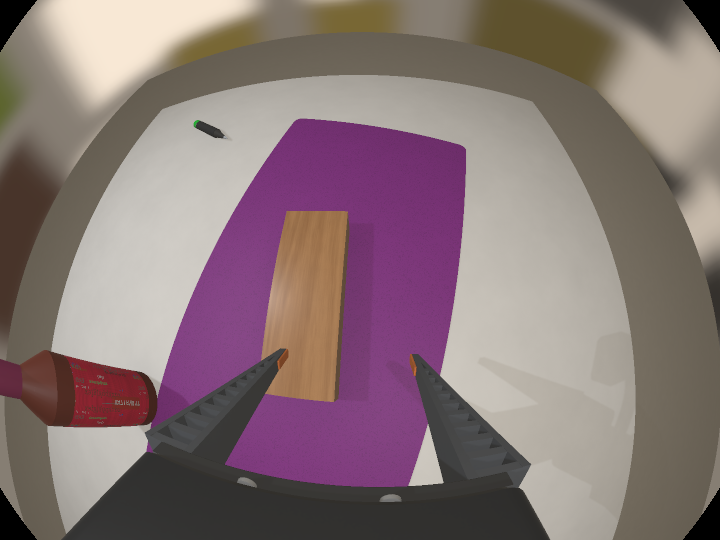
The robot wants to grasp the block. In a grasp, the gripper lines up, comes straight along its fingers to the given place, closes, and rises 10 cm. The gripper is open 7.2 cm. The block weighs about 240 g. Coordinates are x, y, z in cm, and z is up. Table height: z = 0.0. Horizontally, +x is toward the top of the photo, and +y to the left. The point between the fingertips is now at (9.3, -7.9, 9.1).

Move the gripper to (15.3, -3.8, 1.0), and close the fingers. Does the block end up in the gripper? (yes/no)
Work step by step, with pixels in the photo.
Open fingertips: (275, 297) and (348, 300)
Their height above the table: 1.0 cm
Way in: clear.
The fingers overlap it by 3.1 cm from their tips.
Width at the pads: 6.2 cm
Once gripped, the pads press on it head-on.
Weight: about 240 g
Center of mass: (308, 300)
The pads can hold that.
Answer: yes
